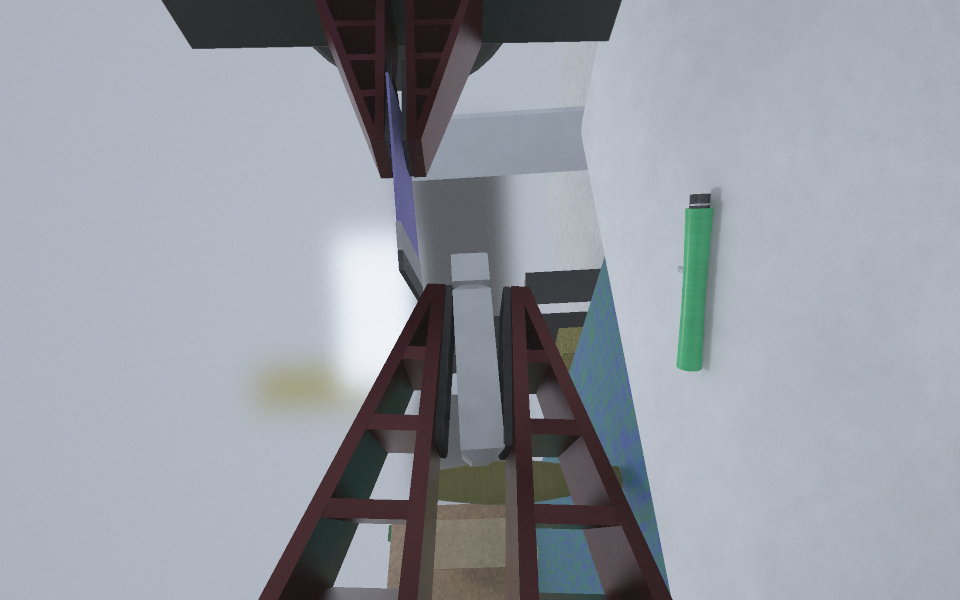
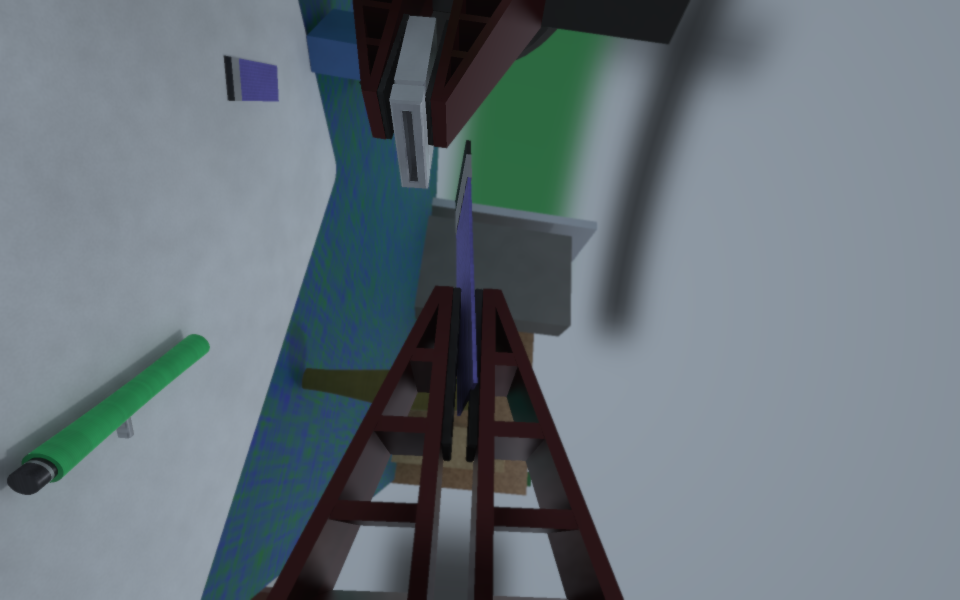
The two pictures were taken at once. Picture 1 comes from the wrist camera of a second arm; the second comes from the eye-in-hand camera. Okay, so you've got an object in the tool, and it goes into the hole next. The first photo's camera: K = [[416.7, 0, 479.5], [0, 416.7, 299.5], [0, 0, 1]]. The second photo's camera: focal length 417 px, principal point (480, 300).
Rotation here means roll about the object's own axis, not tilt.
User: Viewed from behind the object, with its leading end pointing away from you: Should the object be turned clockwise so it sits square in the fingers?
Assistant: No
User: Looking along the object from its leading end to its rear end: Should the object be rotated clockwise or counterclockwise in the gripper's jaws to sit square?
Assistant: Clockwise
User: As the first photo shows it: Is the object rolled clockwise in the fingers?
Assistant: No
